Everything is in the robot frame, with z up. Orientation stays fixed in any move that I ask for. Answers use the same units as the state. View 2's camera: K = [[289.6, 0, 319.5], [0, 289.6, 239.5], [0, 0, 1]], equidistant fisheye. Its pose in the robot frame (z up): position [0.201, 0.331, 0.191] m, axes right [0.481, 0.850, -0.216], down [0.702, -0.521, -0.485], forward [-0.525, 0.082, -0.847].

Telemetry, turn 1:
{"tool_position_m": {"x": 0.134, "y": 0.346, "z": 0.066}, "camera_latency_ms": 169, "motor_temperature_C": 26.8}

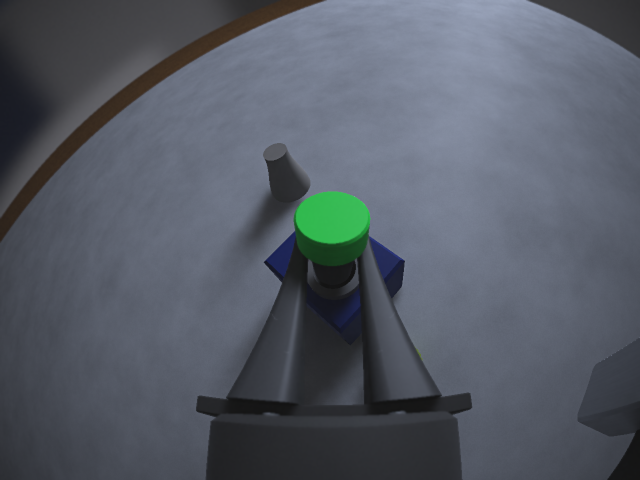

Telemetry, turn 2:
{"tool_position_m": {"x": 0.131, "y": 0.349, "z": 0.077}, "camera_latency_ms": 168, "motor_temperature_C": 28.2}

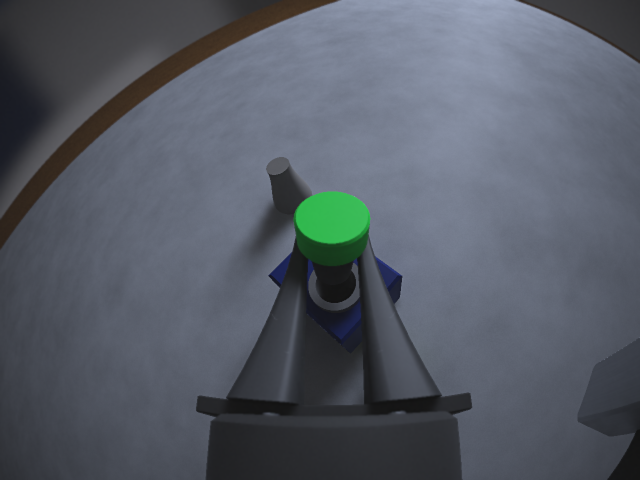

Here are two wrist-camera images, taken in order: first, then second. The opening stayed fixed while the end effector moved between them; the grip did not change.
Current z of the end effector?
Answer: 0.077 m
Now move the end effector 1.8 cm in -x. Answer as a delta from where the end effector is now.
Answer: {"x": -0.018, "y": 0.000, "z": 0.000}
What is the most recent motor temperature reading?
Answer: 28.2 C
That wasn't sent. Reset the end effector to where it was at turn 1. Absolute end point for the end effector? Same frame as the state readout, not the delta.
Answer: {"x": 0.134, "y": 0.346, "z": 0.066}
